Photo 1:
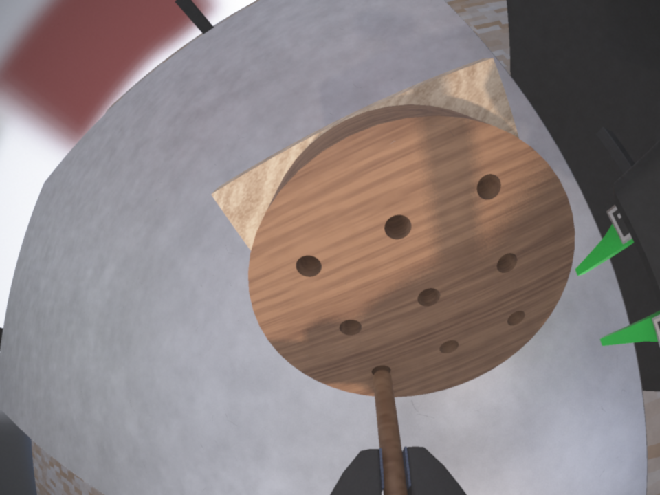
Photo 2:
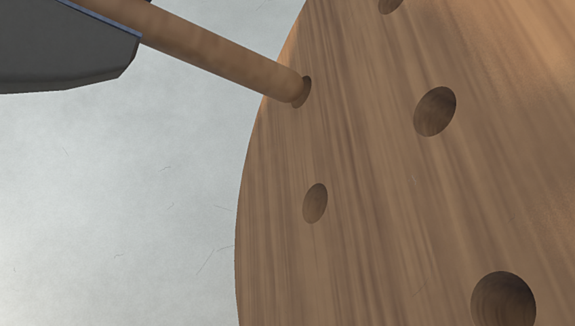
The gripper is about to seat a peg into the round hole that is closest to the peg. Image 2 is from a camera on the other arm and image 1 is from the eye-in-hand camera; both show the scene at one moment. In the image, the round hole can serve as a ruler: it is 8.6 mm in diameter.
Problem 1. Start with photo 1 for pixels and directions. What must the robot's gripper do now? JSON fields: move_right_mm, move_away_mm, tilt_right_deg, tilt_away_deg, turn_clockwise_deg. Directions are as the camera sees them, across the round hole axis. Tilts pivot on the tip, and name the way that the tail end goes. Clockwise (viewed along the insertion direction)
{"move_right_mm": 0.0, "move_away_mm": -0.1, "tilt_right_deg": -1, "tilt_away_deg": 0, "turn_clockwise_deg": 0}
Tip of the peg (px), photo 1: (381, 371)
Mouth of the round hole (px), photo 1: (381, 371)
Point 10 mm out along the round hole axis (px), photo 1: (383, 389)
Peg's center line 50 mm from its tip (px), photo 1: (393, 476)
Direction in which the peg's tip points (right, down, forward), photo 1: [0.00, -0.50, 0.86]
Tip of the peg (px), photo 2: (300, 91)
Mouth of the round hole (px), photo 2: (300, 92)
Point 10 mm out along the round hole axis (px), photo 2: (266, 76)
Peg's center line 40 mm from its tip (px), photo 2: (140, 21)
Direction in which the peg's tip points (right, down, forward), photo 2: [0.82, 0.28, 0.50]
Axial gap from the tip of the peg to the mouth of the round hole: 0.2 mm
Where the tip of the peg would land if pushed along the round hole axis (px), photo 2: (300, 92)
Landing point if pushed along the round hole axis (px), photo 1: (381, 371)
